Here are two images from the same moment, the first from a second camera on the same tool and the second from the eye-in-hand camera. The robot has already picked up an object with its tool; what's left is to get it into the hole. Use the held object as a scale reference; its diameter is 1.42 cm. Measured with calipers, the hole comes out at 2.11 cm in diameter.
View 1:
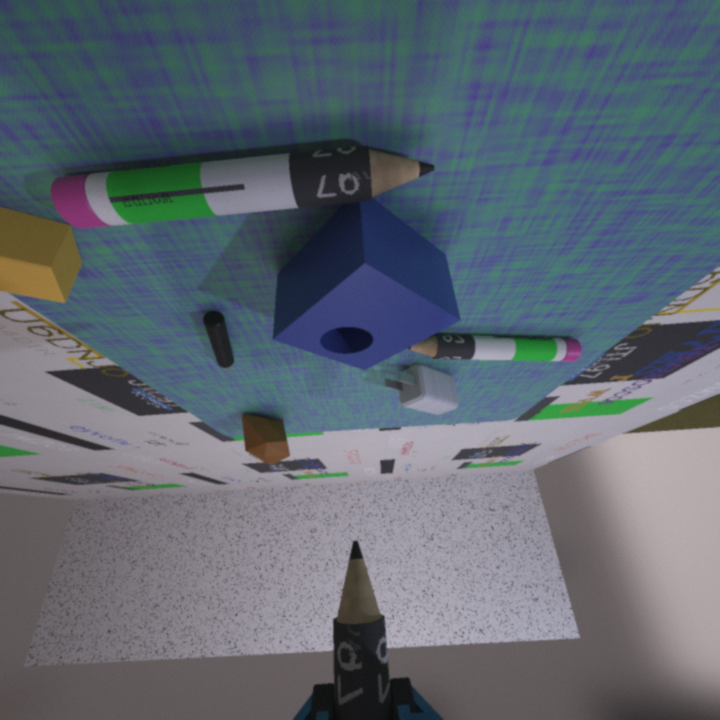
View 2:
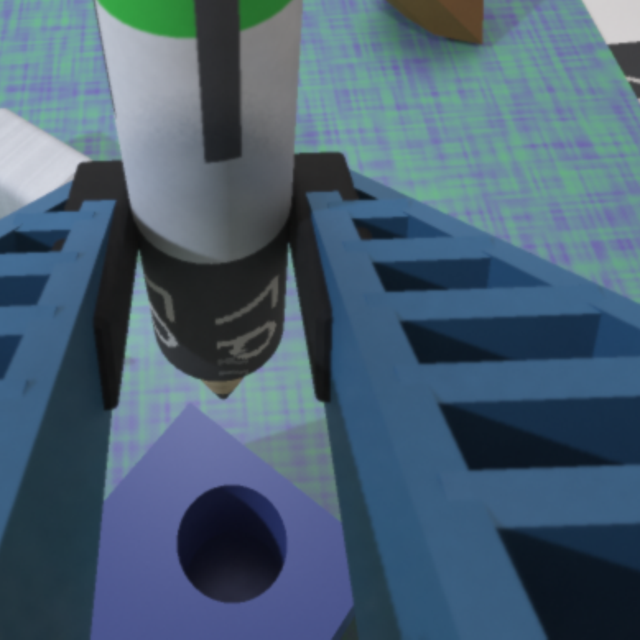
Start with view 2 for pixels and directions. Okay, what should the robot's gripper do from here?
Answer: It's lined up and straight, so slide it straight in.
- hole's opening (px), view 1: (346,341)
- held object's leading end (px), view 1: (355,540)
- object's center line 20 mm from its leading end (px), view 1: (359,624)
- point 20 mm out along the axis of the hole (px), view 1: (348,388)
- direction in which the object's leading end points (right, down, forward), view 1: [-0.06, -0.89, 0.45]
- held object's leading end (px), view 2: (223,394)
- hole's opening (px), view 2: (231,541)
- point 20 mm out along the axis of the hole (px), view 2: (230,507)
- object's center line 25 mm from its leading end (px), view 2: (216,289)
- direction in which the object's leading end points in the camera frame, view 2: [0.04, 0.66, 0.75]
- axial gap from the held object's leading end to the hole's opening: 69.4 mm
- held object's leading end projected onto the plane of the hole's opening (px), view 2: (231,551)
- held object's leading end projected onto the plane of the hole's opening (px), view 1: (346,338)
